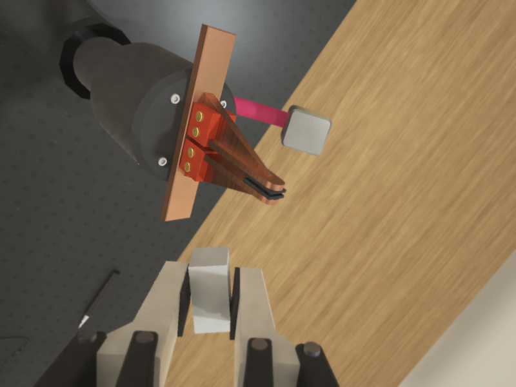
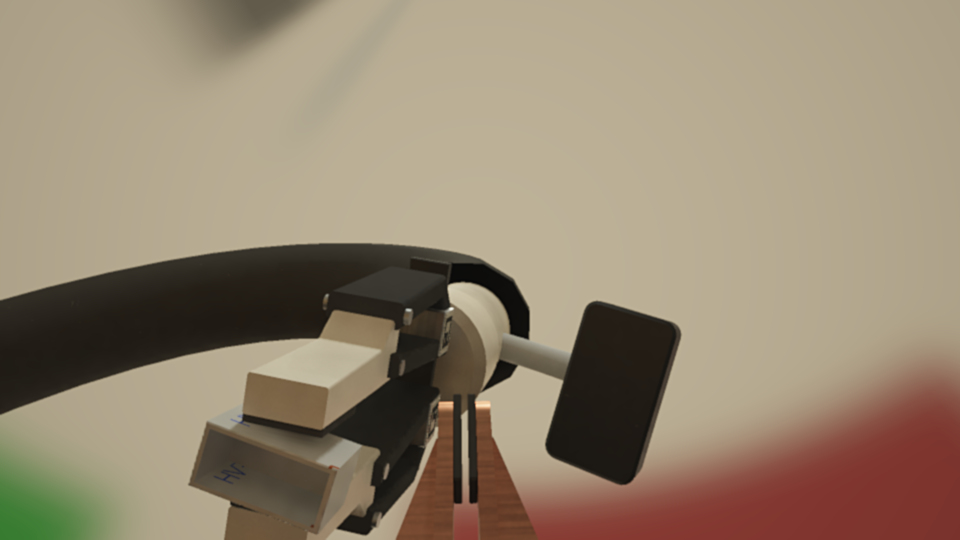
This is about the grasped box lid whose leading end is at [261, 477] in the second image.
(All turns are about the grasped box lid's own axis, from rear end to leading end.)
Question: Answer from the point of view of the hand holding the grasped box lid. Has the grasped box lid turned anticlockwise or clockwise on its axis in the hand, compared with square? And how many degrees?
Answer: 9 degrees anticlockwise
